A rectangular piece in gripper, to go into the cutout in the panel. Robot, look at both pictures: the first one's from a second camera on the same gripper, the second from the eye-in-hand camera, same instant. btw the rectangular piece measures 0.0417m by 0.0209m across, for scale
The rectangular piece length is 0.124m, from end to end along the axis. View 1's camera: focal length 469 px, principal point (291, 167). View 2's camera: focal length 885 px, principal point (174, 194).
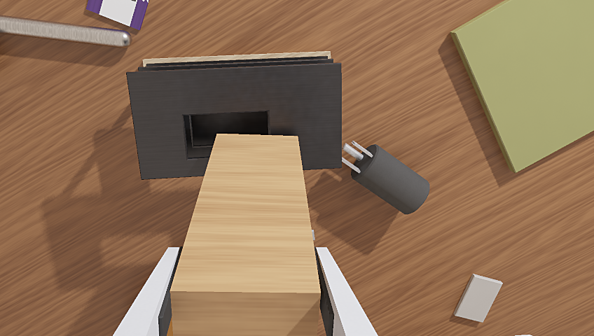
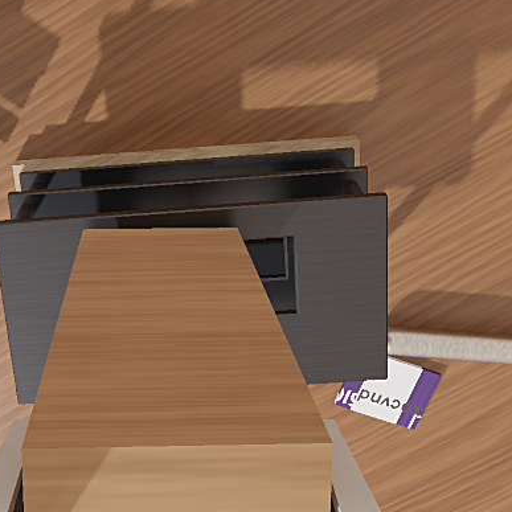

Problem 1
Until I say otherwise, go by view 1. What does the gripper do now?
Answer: Tilt the rectangular piece's tail end 2° to the right and 7° toward the top of the picture, pivoting on its leading end. Twist it 4° anticlockwise, as seen from its tail end. Shift the rectangular piece 15.5 mm to the left and 8.4 mm toward the top of the picture. Then slide it straight in.
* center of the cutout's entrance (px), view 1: (227, 135)
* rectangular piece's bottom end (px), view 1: (257, 153)
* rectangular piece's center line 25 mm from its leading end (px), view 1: (255, 173)
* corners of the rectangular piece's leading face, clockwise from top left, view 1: (217, 133), (297, 136), (295, 172), (217, 170)
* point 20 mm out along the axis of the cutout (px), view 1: (225, 145)
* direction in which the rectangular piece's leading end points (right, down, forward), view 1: [-0.04, -0.42, 0.91]
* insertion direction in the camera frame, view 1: [-0.08, -0.30, 0.95]
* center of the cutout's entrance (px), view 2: (217, 281)
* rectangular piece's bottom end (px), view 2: (160, 265)
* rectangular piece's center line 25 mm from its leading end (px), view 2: (162, 293)
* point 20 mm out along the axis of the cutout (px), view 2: (220, 313)
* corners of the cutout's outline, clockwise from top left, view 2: (134, 248), (294, 237), (297, 314), (142, 325)
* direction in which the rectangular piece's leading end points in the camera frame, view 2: [-0.03, -0.20, 0.98]
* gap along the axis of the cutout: 6.4 mm
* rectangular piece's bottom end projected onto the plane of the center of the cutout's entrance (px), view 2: (161, 256)
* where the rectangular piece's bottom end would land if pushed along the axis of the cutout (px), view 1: (257, 150)
